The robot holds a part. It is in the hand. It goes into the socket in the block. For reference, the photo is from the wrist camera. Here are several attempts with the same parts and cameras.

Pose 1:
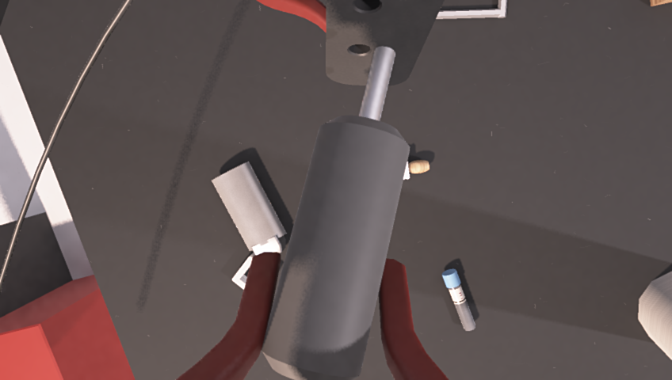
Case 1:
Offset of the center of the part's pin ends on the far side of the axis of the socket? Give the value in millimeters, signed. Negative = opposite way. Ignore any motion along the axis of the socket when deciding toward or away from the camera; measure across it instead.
4.6

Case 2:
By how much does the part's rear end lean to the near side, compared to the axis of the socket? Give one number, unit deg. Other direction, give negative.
2

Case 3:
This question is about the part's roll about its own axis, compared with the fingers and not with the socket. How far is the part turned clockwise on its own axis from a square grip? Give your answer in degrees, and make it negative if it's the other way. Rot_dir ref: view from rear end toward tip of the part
0

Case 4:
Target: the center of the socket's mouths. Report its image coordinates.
(362, 29)

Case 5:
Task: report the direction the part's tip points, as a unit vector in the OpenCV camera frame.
[0.24, -0.96, 0.18]

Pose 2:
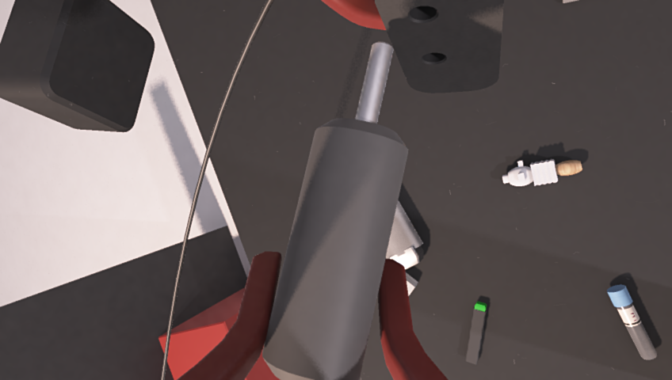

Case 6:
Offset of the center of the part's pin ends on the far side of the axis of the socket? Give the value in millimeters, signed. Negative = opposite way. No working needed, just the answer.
1.8

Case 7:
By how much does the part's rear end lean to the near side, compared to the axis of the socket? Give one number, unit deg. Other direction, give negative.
-2

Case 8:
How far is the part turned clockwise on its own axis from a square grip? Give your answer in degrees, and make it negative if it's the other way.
0

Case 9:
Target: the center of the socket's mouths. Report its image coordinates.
(428, 38)

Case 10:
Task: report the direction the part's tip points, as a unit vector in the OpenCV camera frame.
[0.22, -0.97, 0.11]

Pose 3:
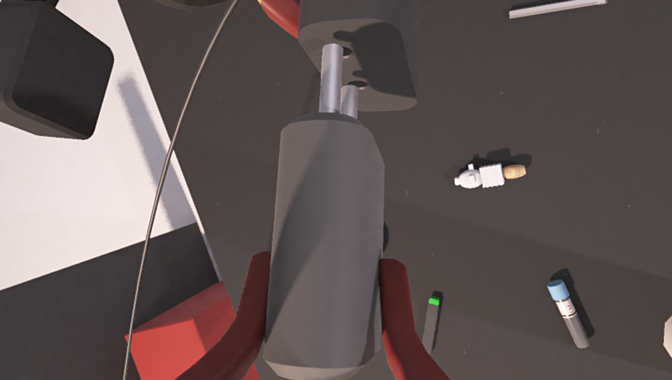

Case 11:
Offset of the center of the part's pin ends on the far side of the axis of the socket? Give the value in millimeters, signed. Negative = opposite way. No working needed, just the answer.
-8.3

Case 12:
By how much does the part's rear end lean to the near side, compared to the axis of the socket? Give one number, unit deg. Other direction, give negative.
4

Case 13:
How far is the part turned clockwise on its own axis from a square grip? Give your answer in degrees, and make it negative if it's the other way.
-14

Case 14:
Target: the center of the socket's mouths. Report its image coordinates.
(350, 70)

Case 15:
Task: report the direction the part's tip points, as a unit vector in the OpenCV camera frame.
[0.05, -0.97, 0.22]

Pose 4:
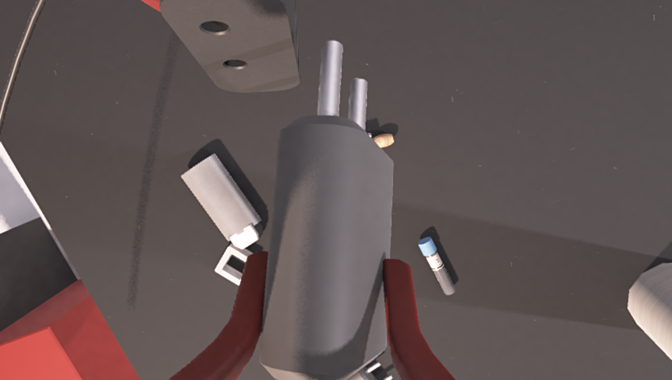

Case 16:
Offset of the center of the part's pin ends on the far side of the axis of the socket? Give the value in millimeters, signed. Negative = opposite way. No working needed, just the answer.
0.6

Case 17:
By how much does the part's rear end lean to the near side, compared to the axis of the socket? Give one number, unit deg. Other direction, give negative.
3

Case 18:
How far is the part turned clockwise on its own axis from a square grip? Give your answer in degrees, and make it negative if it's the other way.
-21

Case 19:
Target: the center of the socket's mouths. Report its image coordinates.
(226, 48)

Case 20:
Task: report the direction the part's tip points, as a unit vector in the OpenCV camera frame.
[0.06, -0.99, 0.16]

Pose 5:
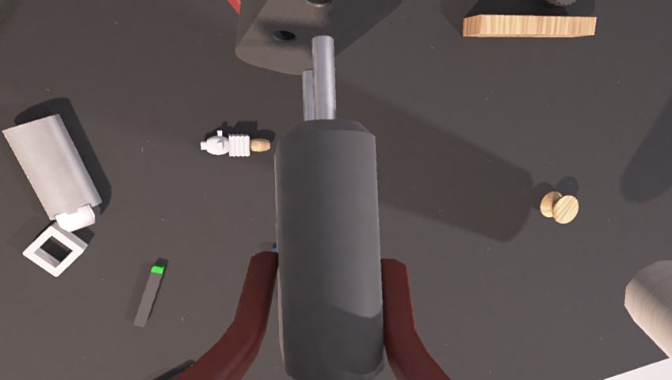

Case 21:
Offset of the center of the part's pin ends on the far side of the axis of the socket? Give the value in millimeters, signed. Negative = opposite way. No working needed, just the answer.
1.3

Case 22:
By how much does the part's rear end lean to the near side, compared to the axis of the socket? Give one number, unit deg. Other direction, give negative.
-3

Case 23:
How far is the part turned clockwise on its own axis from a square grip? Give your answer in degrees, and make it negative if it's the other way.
10

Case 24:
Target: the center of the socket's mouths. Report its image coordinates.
(299, 19)

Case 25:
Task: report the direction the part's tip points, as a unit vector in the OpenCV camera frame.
[-0.04, -1.00, 0.07]
